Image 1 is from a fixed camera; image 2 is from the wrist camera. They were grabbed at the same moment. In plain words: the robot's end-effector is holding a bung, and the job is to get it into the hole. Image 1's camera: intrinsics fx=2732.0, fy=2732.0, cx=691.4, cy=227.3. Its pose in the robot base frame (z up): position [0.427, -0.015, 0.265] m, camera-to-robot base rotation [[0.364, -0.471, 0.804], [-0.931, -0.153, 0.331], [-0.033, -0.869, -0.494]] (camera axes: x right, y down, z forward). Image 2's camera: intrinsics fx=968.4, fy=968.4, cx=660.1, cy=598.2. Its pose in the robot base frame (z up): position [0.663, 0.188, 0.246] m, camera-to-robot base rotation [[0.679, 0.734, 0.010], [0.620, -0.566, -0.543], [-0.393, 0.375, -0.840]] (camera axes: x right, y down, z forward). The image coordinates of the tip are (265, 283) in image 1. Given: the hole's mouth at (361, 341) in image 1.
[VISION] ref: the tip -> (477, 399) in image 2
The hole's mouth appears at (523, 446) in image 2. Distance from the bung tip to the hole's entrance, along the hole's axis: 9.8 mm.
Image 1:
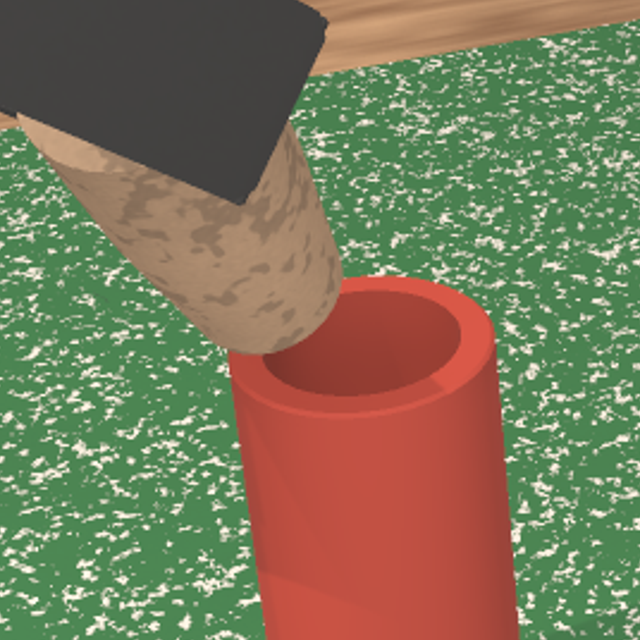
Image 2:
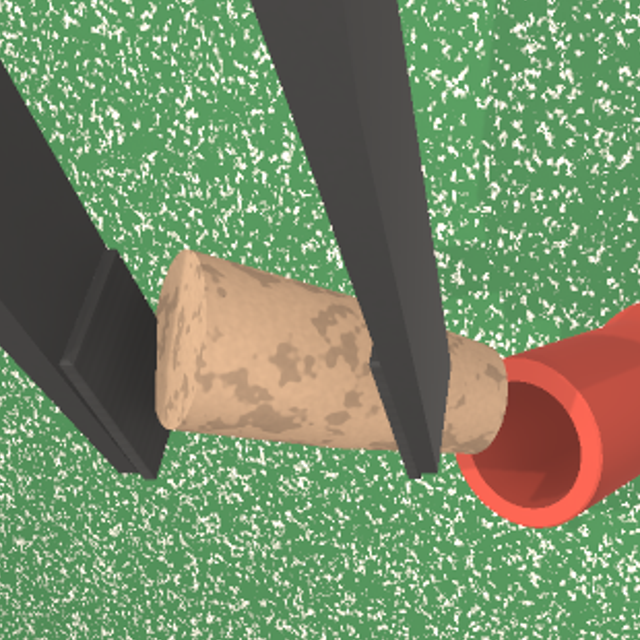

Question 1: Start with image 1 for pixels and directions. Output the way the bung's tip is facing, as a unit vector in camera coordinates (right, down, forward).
[0.16, 0.48, 0.87]

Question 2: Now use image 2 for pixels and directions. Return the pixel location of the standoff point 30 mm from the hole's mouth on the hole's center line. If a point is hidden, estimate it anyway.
(405, 502)

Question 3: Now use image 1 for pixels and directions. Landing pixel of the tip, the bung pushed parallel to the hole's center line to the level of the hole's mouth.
(276, 367)

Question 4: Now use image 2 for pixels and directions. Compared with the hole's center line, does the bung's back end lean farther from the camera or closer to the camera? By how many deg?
farther, 17.9°

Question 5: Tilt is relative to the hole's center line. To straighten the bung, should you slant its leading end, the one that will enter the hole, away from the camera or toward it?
away

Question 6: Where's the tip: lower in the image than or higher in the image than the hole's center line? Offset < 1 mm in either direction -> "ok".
higher

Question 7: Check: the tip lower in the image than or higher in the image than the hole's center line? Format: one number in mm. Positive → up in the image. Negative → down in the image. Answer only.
8.9

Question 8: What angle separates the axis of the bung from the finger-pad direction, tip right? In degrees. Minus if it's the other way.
48.4

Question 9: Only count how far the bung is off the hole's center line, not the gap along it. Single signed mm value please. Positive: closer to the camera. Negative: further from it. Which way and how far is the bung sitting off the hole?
2.6

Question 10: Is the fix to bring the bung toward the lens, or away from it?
Away from the lens, 2.6 mm.

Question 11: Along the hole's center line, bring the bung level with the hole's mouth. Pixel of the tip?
(512, 386)

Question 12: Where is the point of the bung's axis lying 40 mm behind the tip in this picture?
(179, 340)

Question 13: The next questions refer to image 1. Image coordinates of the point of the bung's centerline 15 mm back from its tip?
(218, 210)

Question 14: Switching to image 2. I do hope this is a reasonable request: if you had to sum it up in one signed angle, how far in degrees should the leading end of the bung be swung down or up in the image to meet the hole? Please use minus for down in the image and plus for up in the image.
+27.3°

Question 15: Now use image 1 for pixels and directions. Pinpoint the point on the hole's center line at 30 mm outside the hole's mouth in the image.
(332, 76)

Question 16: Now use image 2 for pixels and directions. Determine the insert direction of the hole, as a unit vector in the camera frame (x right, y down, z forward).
[0.39, -0.37, 0.84]

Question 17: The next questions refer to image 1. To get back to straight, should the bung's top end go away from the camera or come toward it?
Away
